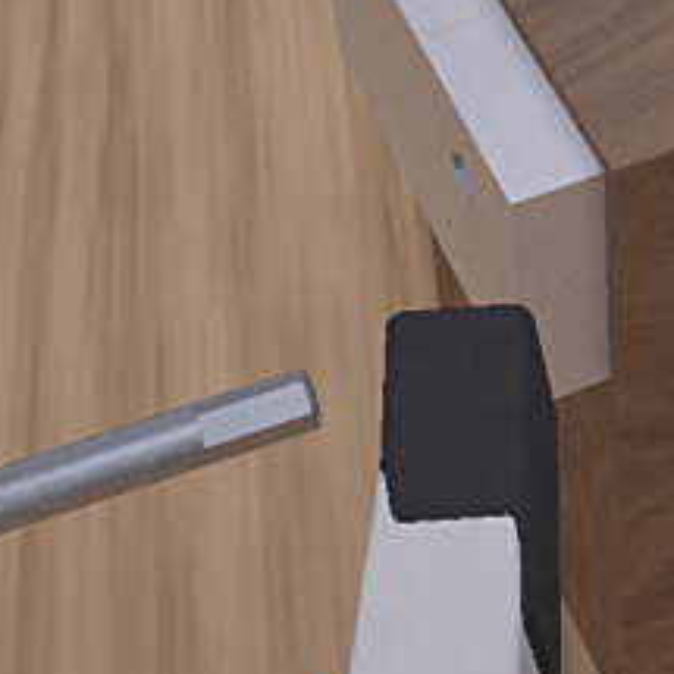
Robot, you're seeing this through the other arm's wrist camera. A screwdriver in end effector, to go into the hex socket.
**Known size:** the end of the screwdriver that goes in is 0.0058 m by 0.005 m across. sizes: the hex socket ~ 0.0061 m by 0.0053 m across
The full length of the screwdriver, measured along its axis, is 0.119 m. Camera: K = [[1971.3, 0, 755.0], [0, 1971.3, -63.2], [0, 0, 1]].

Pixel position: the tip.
[314, 396]
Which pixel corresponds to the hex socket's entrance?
[462, 176]
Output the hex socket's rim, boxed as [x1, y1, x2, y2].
[452, 150, 472, 203]
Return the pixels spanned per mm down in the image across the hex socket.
9.8
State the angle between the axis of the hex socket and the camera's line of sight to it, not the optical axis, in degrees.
78°
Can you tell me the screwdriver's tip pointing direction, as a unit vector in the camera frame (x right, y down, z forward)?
[0.94, -0.28, 0.17]
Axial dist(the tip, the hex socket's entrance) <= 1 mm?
no
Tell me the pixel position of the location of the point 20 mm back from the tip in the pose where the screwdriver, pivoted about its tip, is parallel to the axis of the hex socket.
[92, 478]
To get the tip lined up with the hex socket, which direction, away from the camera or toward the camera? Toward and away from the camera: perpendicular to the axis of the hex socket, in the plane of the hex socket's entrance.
away
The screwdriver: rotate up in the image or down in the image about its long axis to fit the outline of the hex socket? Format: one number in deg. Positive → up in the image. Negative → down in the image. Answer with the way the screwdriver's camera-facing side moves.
4
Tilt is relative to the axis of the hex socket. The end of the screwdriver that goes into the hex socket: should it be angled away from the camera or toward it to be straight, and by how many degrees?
Away from the camera, 12°
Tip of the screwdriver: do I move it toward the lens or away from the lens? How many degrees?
Away from the lens, 12°
